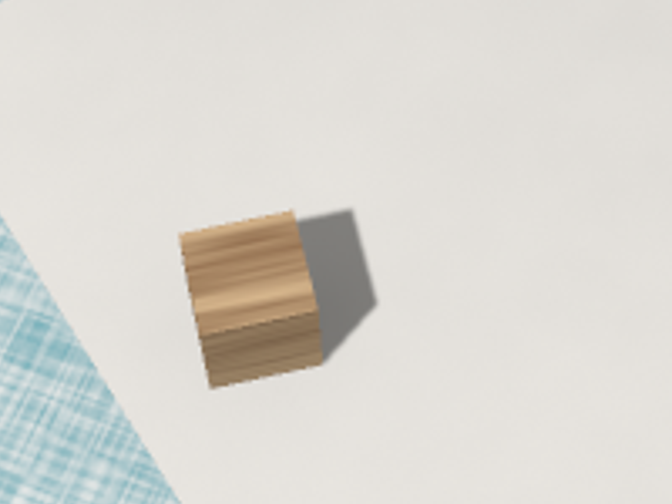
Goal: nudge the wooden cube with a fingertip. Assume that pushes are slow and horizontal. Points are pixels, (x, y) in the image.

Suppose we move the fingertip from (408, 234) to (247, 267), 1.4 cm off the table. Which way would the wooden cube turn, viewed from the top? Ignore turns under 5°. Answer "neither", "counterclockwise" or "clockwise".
counterclockwise
